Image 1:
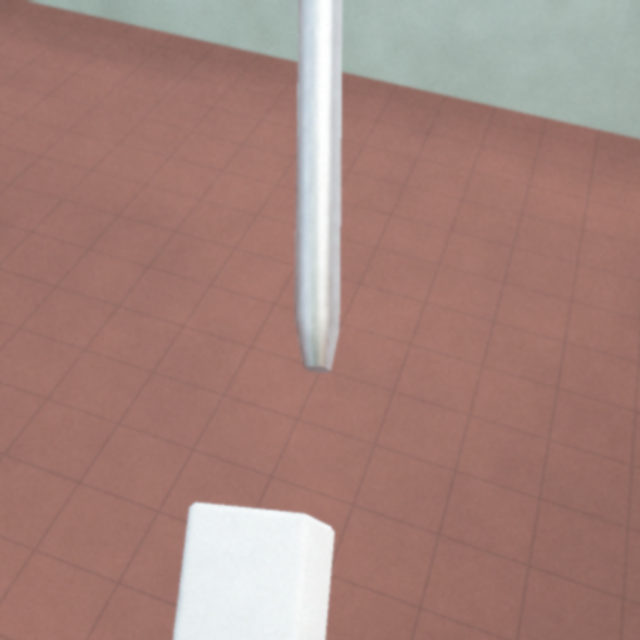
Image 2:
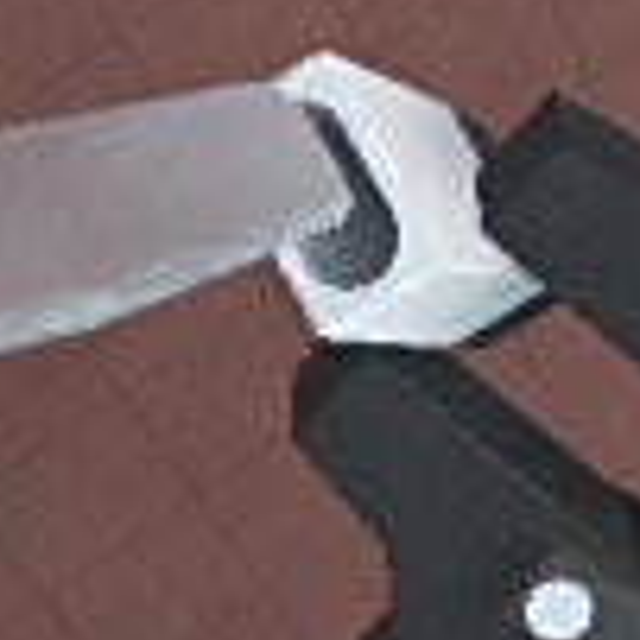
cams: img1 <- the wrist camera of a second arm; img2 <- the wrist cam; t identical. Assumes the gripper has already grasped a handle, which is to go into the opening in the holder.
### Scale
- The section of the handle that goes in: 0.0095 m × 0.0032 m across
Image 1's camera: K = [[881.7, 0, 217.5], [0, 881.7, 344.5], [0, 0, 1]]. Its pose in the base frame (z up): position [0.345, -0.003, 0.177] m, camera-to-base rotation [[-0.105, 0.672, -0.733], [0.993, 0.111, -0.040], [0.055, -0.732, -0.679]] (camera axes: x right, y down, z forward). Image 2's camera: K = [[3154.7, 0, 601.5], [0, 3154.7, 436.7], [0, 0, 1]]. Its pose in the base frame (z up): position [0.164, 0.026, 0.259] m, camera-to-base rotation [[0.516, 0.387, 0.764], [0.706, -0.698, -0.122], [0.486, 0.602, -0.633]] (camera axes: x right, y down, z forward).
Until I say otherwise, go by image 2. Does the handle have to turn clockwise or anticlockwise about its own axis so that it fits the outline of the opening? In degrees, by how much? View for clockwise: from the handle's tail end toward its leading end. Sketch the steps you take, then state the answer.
Across its leading end, its midline runs from (282, 109) to (336, 190)
Matched to the opening, that would run from (283, 108) to (334, 191)
So it's rolled about 2° anticlockwise
Answer: 2 degrees clockwise

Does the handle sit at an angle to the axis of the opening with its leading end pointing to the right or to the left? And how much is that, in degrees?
1 degree left

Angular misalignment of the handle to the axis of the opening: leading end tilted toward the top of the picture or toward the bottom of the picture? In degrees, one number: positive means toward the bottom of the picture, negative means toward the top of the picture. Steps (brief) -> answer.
Leading end at (309, 150)
50 mm back along its center line: (37, 231)
If it were straight, that would be at (14, 57)
The difference has a component of 172.5 px toward the bottom of the picture
At about 23.44 px/mm, that's 172.5 / 23.44 = 7.4 mm
Its tail end leans asin(7.4 / 50) = 9° that way, so its leading end points toward the top of the picture
Answer: -9

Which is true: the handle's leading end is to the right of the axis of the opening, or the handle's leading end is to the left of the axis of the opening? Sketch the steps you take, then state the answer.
Leading end at (309, 150), opening at (323, 194)
Gap along the axis ≈ 13.0 mm
Pushed straight in, it lands at (361, 166)
Its miss has a component of 38.2 px to the right
Scale that way ≈ 15.61 px/mm
Offset = 38.2 / 15.61 = 2.4 mm
Answer: right

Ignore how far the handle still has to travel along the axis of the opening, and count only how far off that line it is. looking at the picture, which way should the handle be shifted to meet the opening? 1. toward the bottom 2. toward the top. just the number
1

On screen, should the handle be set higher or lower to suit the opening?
lower
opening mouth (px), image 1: (267, 515)
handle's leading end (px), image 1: (317, 369)
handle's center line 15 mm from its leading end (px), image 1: (318, 201)
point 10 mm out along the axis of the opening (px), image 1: (279, 399)
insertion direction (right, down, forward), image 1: [-0.12, 0.96, -0.23]
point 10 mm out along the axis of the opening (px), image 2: (281, 183)
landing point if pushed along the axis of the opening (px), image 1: (302, 519)
